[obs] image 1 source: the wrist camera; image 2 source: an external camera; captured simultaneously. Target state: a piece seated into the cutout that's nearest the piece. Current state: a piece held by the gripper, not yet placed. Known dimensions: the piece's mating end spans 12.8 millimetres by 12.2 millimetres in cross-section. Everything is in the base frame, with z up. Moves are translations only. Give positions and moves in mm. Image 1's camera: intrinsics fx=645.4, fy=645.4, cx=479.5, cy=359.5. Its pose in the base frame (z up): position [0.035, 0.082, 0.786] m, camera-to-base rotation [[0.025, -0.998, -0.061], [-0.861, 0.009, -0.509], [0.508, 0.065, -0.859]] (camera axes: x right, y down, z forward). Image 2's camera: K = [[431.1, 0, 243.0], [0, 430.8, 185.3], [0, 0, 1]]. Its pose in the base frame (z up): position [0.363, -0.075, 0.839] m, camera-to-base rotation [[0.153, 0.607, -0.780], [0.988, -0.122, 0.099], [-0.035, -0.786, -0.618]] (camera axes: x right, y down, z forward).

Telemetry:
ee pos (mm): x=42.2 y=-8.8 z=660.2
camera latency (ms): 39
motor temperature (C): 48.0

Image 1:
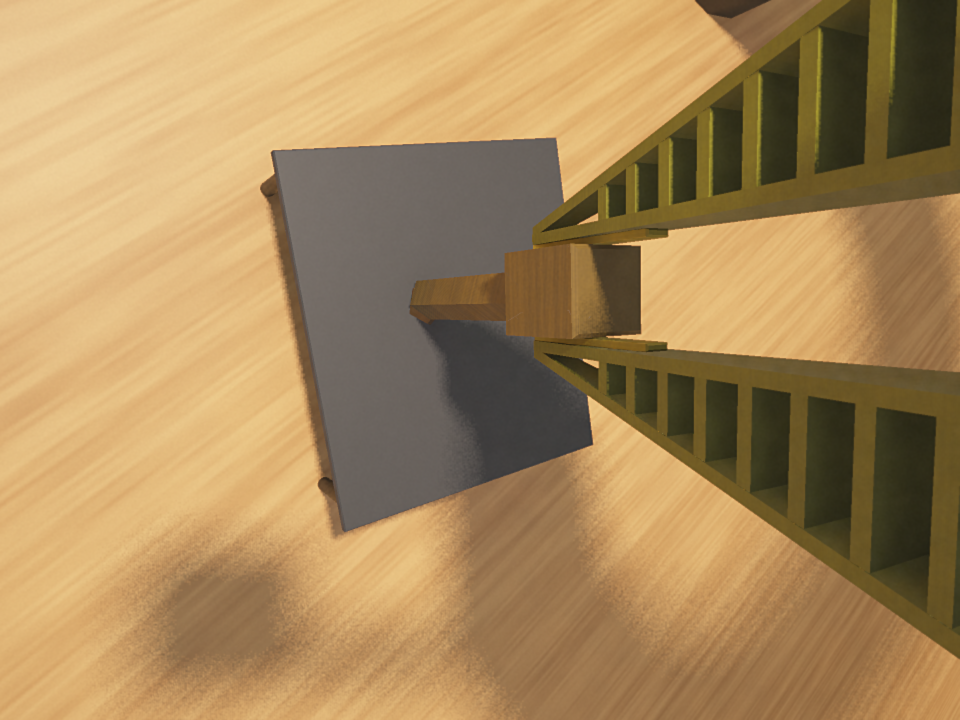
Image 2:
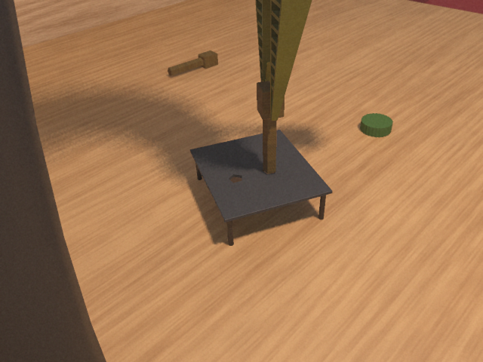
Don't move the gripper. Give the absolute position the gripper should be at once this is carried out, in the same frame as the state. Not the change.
x=42.2 y=-8.8 z=660.2
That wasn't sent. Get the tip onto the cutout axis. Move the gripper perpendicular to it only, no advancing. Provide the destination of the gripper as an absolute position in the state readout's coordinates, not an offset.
x=40.4 y=-9.2 z=660.2
